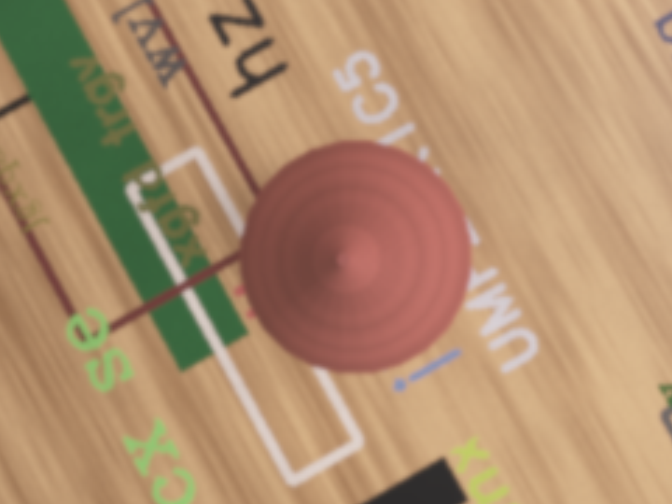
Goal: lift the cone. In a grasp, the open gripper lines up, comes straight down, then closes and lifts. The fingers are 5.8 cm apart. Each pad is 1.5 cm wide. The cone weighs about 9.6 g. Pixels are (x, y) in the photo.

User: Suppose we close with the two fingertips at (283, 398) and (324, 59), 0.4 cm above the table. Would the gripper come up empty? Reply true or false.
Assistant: true
